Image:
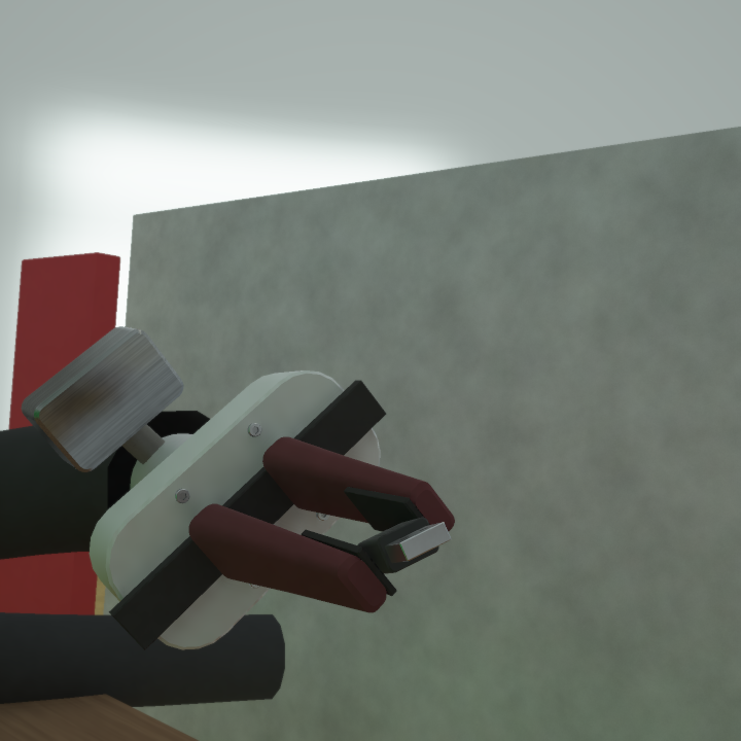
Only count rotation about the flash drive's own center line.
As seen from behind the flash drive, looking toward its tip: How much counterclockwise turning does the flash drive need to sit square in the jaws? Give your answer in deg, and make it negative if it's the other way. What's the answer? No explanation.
-20
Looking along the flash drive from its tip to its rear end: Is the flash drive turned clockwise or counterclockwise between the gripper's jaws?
clockwise
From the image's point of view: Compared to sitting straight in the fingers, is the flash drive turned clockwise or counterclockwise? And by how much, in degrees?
20° clockwise
